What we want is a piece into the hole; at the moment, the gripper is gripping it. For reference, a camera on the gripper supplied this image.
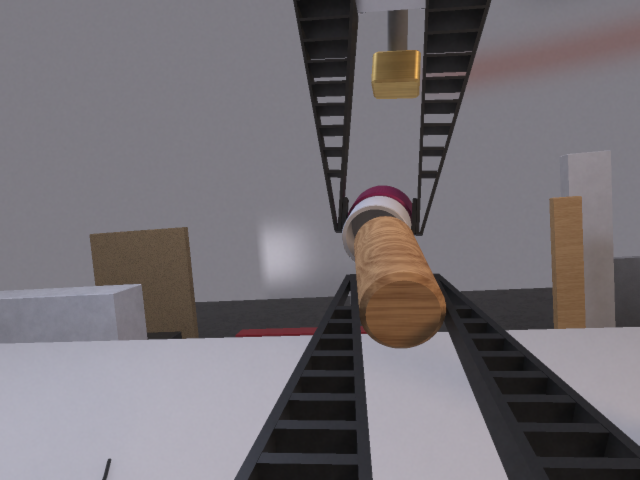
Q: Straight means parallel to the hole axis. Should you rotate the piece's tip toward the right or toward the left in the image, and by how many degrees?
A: Toward the right, 10°
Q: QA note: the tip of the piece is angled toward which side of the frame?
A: Left
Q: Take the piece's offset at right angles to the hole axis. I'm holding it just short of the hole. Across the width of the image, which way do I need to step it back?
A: To the left.
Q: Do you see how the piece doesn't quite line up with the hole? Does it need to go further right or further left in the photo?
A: It needs to go further left.
